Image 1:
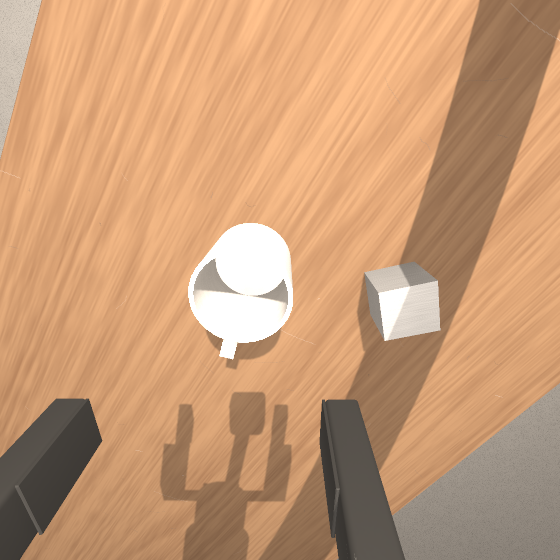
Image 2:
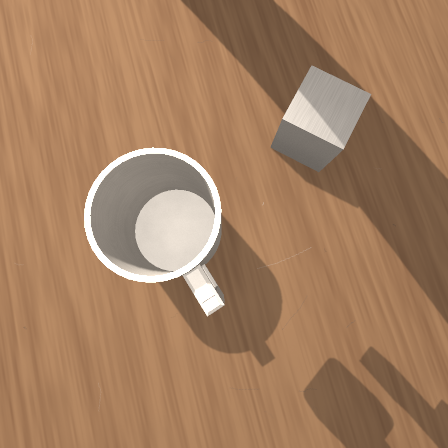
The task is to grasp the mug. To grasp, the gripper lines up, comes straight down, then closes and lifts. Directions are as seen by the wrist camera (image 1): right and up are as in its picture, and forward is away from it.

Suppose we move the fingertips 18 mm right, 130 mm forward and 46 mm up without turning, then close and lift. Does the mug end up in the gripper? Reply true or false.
false

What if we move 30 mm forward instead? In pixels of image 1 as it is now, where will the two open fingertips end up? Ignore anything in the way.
[133, 391] and [312, 392]
